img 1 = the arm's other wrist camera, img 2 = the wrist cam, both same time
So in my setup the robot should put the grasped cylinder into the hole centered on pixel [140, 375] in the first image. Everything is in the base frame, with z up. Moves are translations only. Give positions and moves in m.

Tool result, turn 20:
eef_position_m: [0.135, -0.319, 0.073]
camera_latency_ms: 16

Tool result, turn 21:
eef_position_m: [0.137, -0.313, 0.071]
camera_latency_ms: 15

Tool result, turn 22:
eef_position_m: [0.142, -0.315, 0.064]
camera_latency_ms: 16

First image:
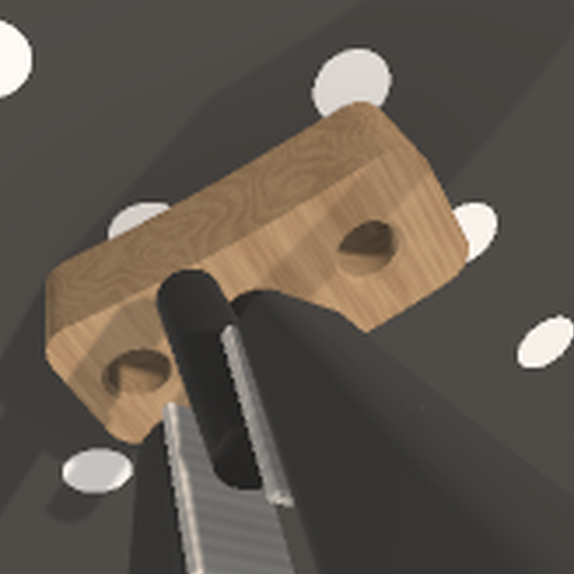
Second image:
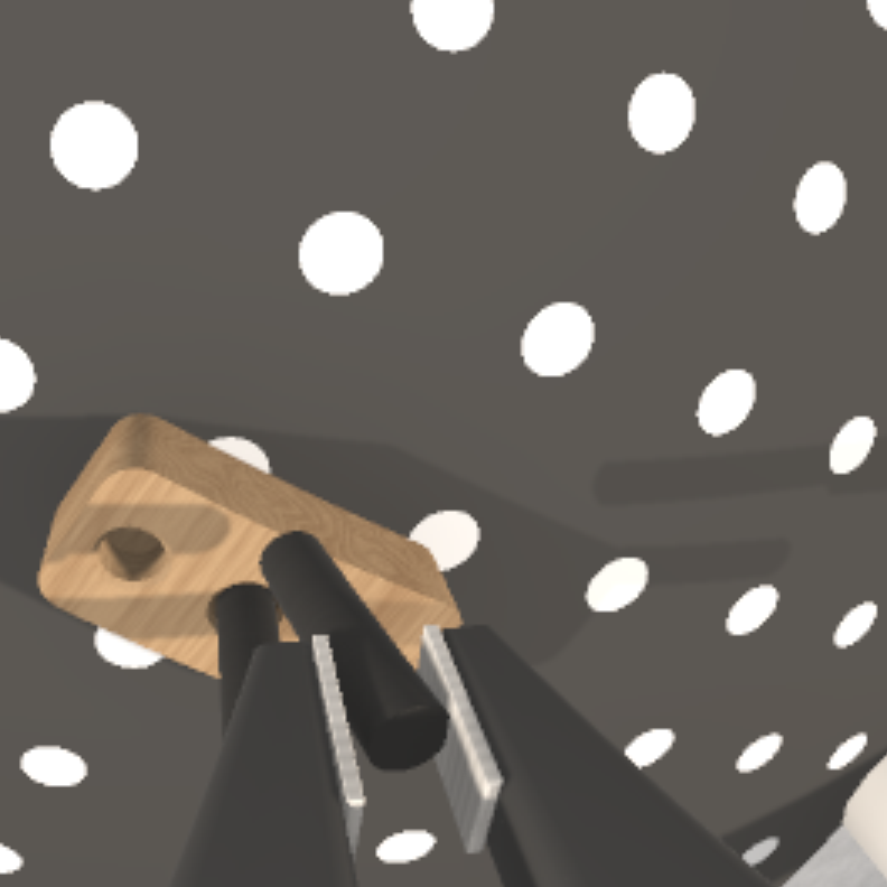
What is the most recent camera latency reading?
16 ms
